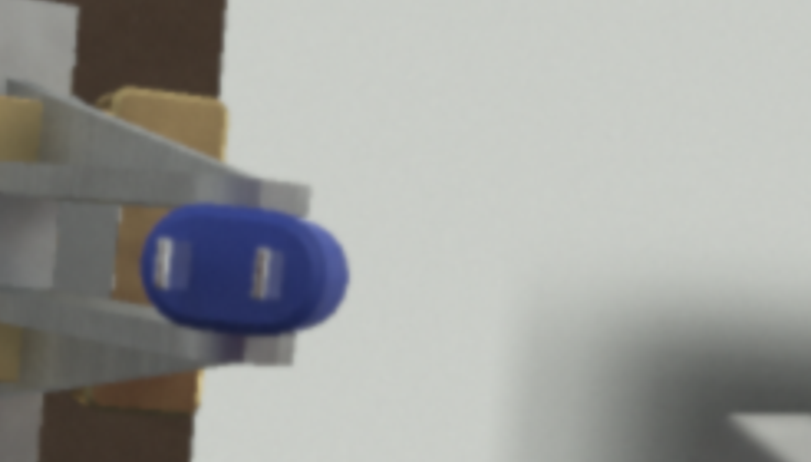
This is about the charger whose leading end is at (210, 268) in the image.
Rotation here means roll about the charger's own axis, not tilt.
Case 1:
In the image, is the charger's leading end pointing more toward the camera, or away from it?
Toward
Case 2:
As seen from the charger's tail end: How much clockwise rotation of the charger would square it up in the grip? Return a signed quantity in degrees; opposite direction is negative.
0
